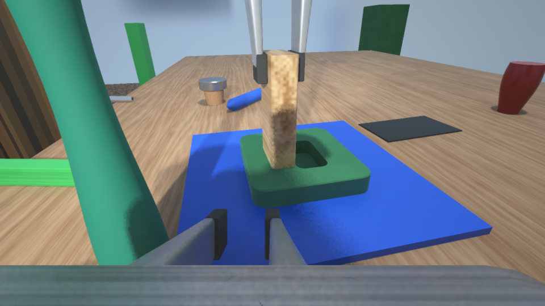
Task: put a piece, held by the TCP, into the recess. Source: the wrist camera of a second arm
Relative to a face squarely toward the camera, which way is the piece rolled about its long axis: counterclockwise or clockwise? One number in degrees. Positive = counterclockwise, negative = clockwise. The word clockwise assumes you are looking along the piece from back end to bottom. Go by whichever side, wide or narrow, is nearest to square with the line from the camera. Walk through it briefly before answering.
Across its bottom, its midline runs from (266, 157) to (288, 154)
Square to the camera, that would run from (266, 155) to (288, 155)
So it's rolled about 13° counterclockwise
Final answer: 13
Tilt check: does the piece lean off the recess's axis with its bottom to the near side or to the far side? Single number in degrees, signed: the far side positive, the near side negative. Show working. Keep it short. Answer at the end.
If it were straight, the piece would be seen about 62° from end-on
It's seen about 63° from end-on
Its back end leans 63 - 62 = 1° to the far side, so its bottom points to the near side
Final answer: -1
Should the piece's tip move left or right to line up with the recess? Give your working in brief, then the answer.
Bottom at (277, 155), recess at (304, 152)
Gap along the axis ≈ 0.4 mm
Pushed straight in, it lands at (277, 156)
Its miss has a component of 26.2 px left
Scale that way ≈ 1.26 px/mm
Offset = 26.2 / 1.26 = 20.8 mm
Final answer: right
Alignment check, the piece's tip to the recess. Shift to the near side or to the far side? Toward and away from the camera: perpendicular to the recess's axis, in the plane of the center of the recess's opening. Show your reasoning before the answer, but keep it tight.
Bottom at (277, 155), recess at (304, 152)
Gap along the axis ≈ 0.4 mm
Pushed straight in, it lands at (277, 156)
Its miss has a component of 3.8 px to the near side
Scale that way ≈ 0.57 px/mm
Offset = 3.8 / 0.57 = 6.7 mm
Final answer: far side
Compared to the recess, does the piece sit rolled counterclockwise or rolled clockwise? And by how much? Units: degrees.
0°
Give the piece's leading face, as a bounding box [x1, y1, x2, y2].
[262, 144, 296, 169]
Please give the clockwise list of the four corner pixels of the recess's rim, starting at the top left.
(282, 142), (308, 139), (330, 165), (298, 169)
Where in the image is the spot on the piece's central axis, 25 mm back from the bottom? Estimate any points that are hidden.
(277, 126)
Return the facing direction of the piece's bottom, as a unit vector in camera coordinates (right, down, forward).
[0.01, 0.90, 0.45]
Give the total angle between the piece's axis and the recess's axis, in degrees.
1
